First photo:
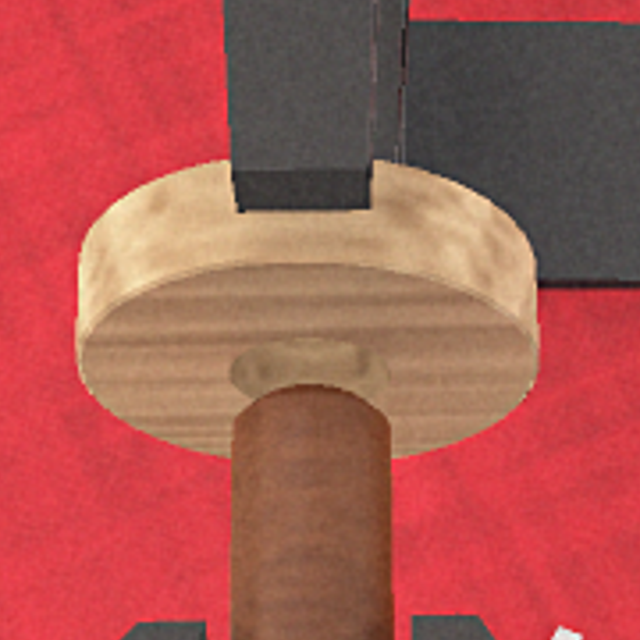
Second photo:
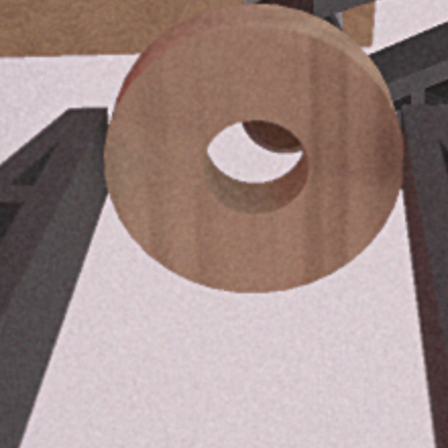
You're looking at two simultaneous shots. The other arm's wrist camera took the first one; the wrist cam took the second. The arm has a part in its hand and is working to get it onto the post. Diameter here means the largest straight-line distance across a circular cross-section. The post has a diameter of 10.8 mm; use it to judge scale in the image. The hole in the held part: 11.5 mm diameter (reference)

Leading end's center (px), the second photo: (255, 138)
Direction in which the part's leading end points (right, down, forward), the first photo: [0.03, 0.96, -0.27]
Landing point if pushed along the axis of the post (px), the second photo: (257, 121)
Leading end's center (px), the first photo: (310, 375)
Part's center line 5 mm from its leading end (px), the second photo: (255, 157)
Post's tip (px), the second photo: (284, 118)
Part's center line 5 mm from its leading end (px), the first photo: (309, 311)
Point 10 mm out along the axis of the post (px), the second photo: (281, 155)
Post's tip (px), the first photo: (312, 413)
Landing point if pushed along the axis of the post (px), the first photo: (310, 435)
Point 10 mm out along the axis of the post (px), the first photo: (312, 286)
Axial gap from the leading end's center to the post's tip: 5 mm
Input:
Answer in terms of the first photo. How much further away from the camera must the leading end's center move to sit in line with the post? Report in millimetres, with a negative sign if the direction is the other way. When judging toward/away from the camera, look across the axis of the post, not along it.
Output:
-3
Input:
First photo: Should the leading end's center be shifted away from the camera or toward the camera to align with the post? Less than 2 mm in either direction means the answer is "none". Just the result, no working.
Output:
Toward
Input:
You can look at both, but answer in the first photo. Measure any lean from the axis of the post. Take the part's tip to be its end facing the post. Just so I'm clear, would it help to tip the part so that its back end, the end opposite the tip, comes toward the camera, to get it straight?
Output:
No
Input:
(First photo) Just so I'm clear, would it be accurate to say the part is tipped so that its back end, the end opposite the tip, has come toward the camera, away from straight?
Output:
Yes
